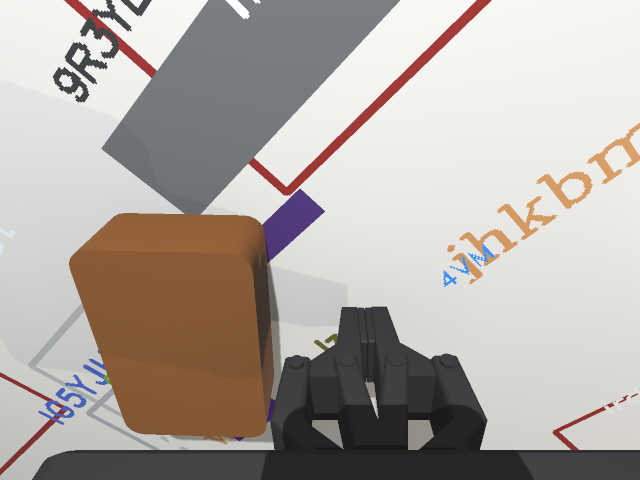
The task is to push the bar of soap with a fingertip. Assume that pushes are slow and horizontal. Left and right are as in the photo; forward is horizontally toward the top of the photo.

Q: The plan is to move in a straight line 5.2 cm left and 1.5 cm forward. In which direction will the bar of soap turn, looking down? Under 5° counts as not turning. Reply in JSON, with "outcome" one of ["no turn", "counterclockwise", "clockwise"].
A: {"outcome": "counterclockwise"}
